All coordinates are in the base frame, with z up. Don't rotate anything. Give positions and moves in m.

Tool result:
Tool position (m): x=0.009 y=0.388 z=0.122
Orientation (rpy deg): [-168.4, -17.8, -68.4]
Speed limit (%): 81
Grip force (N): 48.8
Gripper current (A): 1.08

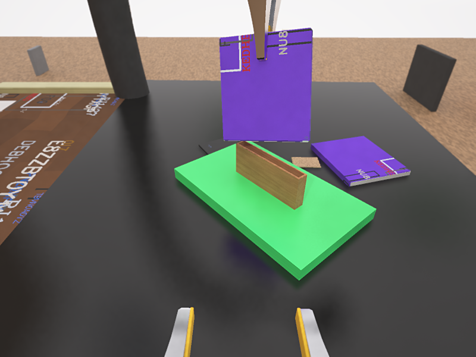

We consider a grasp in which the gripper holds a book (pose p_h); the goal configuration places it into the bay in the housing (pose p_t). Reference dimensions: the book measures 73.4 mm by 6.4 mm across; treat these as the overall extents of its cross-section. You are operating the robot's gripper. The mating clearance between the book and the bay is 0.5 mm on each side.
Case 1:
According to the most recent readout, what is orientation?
[-168.4, -17.8, -68.4]
